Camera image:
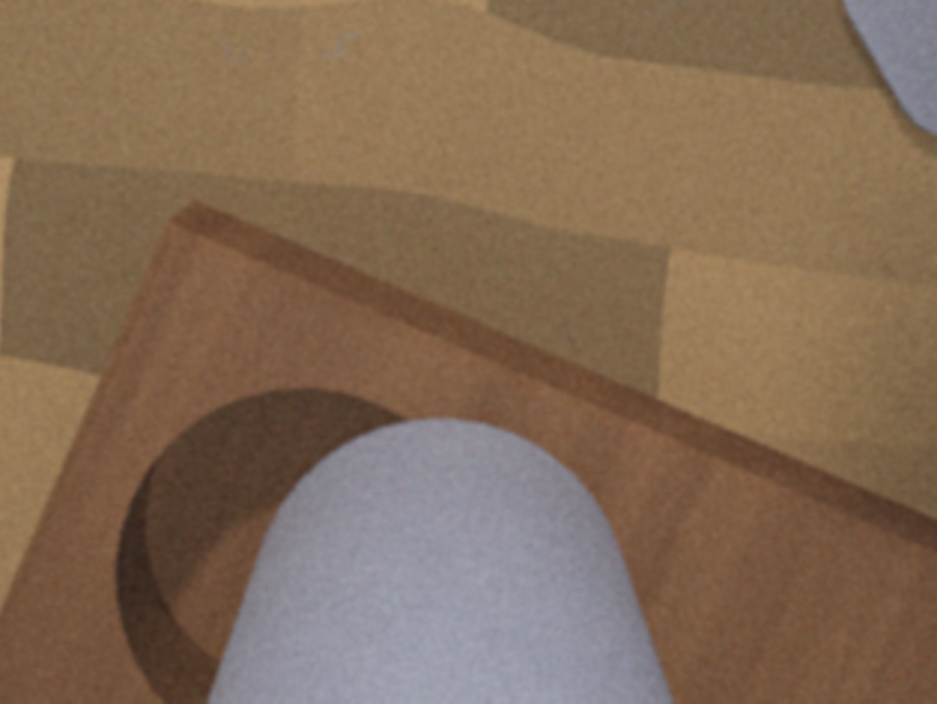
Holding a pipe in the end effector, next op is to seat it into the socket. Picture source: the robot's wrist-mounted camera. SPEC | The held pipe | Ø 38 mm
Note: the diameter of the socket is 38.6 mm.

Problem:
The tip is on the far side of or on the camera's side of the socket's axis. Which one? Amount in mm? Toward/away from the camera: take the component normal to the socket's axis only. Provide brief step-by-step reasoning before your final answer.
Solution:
Tip at [440, 609], socket at [302, 575]
Gap along the axis ≈ 4.5 mm
Pushed straight in, it lands at [440, 593]
Its miss has a component of 3.5 px away from the camera
Scale that way ≈ 9.78 px/mm
Offset = 3.5 / 9.78 = 0.4 mm
=> far side, 0.4 mm
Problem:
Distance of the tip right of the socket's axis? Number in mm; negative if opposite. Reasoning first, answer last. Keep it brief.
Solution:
Tip at [440, 609], socket at [302, 575]
Gap along the axis ≈ 4.5 mm
Pushed straight in, it lands at [440, 593]
Its miss has a component of 139.1 px right
Scale that way ≈ 9.72 px/mm
Offset = 139.1 / 9.72 = 14.3 mm
=> 14.3
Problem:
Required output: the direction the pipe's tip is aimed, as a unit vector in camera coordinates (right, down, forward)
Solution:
[0.01, 0.03, 1.00]
